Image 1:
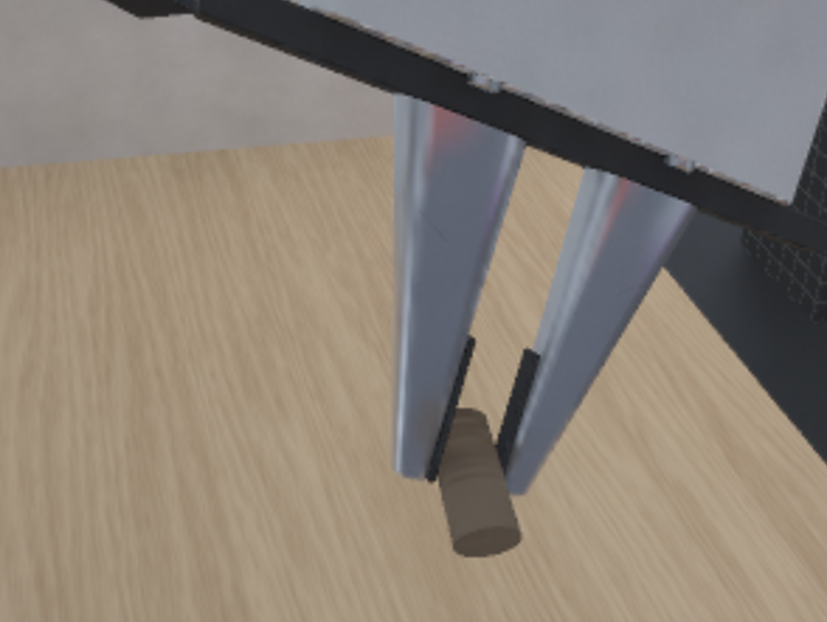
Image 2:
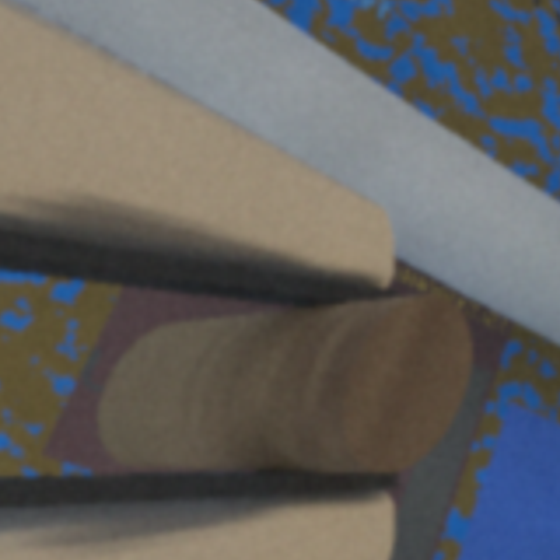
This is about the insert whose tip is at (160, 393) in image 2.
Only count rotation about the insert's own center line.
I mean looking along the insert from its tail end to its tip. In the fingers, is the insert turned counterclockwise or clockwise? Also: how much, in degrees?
23° clockwise

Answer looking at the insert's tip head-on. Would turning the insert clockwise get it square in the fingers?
Yes

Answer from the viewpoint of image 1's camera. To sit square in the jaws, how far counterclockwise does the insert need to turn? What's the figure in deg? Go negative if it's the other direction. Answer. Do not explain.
-23

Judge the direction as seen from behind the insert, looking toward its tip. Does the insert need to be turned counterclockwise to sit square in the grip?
Yes
